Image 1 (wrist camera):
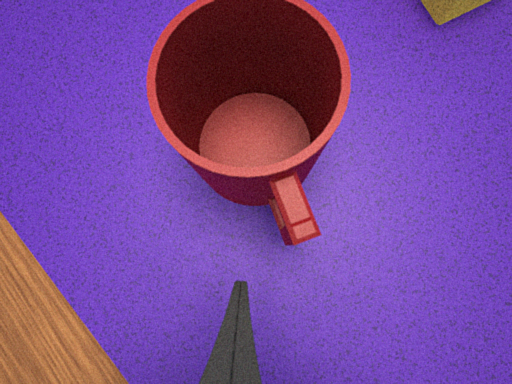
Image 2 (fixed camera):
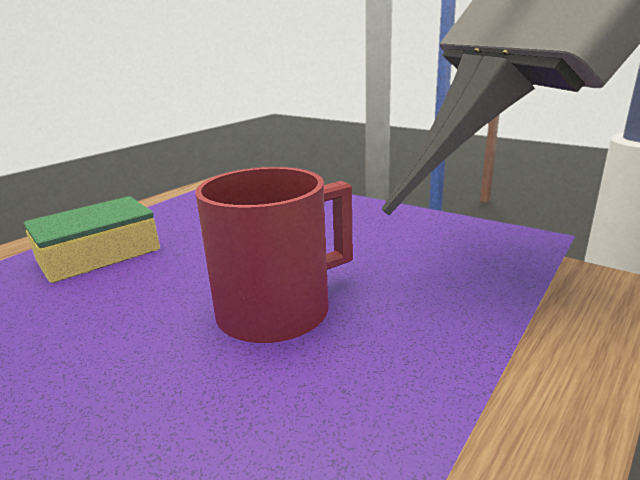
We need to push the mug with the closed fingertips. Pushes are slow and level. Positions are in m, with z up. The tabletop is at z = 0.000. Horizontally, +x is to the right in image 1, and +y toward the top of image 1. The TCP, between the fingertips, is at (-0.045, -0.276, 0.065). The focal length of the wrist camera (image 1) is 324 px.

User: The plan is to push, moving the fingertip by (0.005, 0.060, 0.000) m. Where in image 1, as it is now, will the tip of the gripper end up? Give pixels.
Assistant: (252, 151)

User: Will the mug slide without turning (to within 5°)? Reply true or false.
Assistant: true
